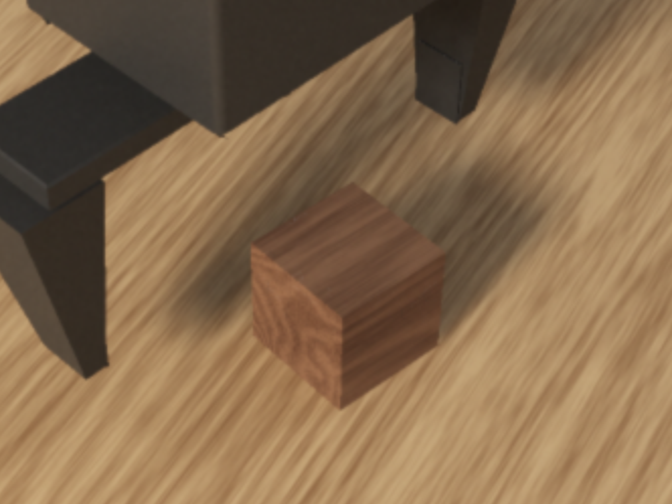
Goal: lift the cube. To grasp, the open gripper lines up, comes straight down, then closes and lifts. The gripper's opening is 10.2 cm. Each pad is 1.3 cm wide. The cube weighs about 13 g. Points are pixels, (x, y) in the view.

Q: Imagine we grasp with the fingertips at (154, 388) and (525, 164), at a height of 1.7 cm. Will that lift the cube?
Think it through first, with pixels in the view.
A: Way in: clear.
The fingers overlap it by 1.1 cm from their tips.
Width at the pads: 2.7 cm
Once gripped, the pads press on it head-on.
Weight: about 13 g
Center of mass: (346, 295), 0.3 cm horizontally from the middle of where it's gripped
The pads can hold that.
Answer: Yes
